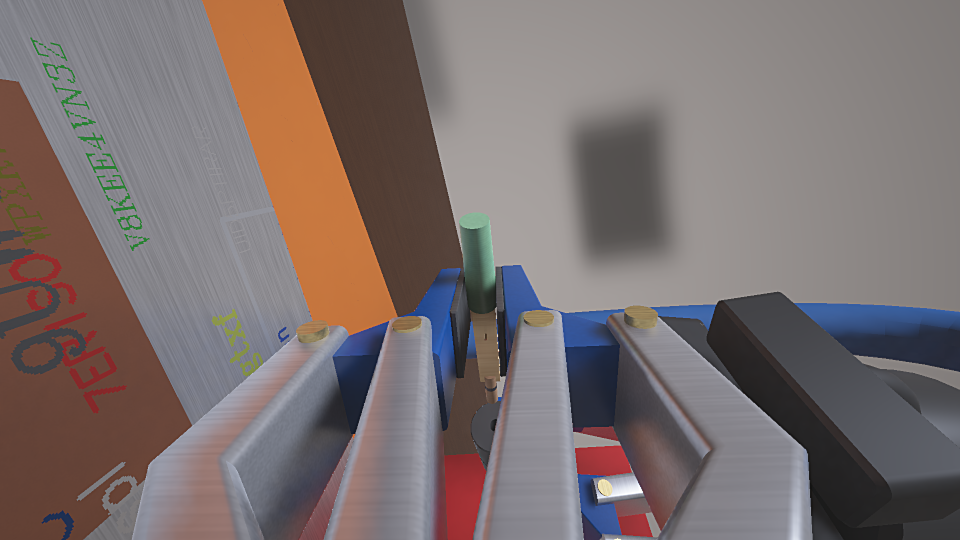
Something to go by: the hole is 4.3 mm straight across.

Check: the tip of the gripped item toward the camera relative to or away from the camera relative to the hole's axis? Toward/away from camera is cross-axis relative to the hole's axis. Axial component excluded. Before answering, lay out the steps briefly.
Tip at [492, 398], hole at [496, 425]
Gap along the axis ≈ 7.3 mm
Pushed straight in, it lands at [495, 409]
Its miss has a component of 14.9 px away from the camera
Scale that way ≈ 2.87 px/mm
Offset = 14.9 / 2.87 = 5.2 mm
Answer: Away

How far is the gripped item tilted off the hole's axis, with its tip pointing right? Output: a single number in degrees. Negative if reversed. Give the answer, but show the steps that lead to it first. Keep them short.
Tip at [492, 398]
50 mm back along its center line: [481, 286]
If it were straight, that would be at [461, 288]
The difference has a component of 19.3 px right
At about 4.22 px/mm, that's 19.3 / 4.22 = 4.6 mm
Its tail end leans asin(4.6 / 50) = 5° that way, so its tip points left
Answer: -5

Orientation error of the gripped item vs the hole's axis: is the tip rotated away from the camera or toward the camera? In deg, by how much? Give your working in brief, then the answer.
If it were straight, the gripped item would be seen about 31° from end-on
It's seen about 30° from end-on
Its tail end leans 31 - 30 = 1° toward the camera, so its tip points away from the camera
Answer: Away, 1°

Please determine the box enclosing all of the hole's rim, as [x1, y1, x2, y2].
[489, 418, 502, 431]

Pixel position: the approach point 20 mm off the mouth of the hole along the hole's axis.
[486, 392]

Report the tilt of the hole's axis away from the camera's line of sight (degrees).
27°

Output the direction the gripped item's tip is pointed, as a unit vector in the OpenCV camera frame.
[0.08, 0.77, 0.63]
